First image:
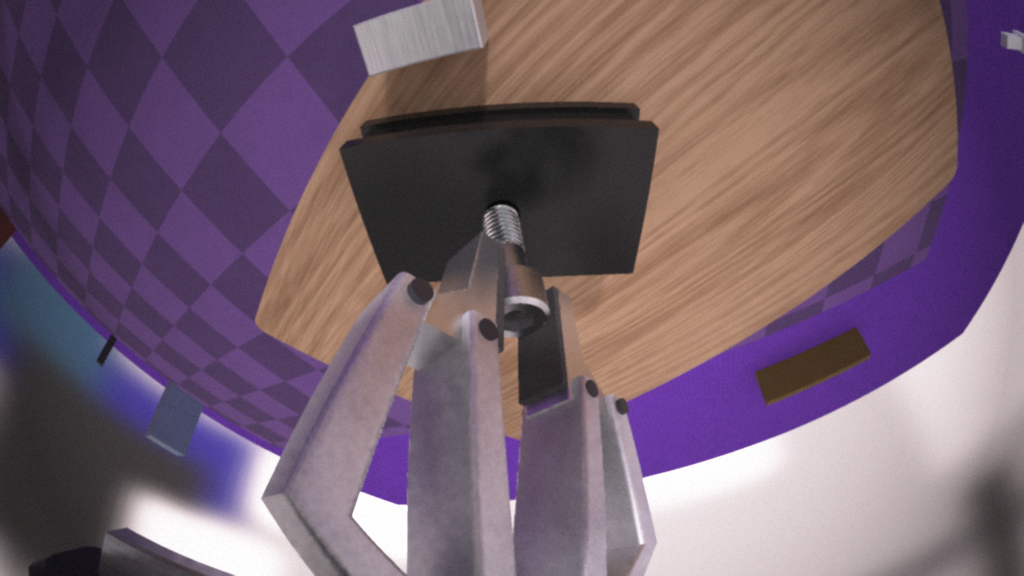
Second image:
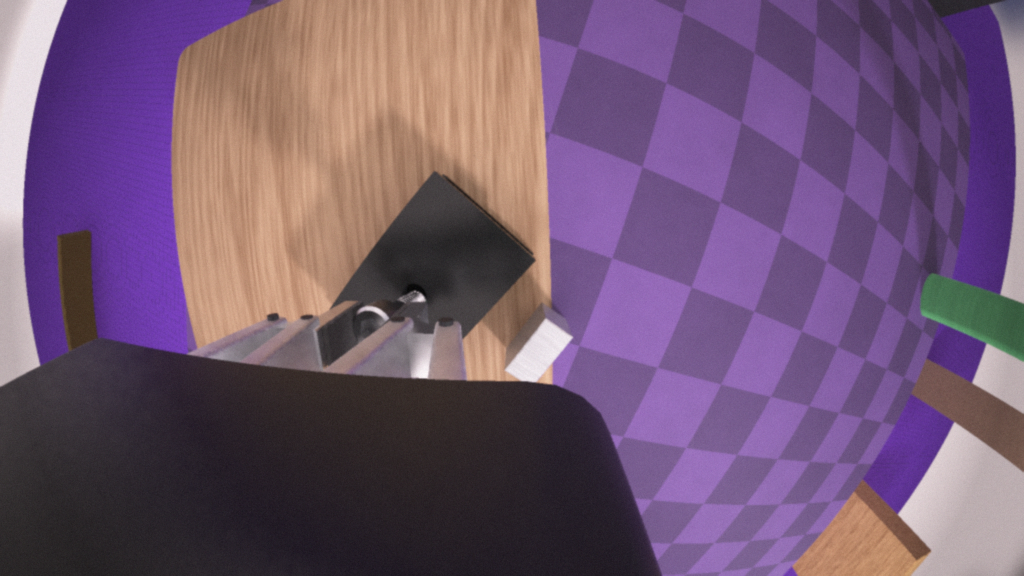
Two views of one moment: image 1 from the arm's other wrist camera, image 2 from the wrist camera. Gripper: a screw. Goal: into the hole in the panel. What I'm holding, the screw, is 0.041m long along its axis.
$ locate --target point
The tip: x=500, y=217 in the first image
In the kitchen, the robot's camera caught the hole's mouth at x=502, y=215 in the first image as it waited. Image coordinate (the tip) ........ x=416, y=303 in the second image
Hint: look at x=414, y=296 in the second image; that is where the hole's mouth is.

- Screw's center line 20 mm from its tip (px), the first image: x=506, y=262
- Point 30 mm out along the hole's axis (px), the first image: x=500, y=273
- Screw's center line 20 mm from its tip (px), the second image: x=396, y=315
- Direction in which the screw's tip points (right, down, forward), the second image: [0.18, -0.22, 0.96]
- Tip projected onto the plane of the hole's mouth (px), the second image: x=419, y=299
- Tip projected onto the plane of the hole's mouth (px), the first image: x=500, y=207
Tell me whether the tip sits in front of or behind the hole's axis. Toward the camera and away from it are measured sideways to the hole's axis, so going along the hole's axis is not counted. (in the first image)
In front
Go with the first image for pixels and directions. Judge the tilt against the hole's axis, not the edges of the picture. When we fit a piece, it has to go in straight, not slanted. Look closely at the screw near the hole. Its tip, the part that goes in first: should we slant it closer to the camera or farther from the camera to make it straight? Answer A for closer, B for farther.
B
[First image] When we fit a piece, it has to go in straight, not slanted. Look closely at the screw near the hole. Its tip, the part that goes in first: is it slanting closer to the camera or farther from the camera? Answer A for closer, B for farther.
A
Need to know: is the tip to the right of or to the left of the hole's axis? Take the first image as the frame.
Left
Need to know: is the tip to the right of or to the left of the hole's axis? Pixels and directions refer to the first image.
Left
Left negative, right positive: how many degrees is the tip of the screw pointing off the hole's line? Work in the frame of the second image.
10°
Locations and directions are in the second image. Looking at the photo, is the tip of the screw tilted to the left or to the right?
To the right.
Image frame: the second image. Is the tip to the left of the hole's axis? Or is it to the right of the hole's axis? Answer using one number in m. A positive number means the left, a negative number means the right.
-0.0025
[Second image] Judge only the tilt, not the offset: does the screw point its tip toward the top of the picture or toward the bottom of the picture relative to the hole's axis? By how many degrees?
0°
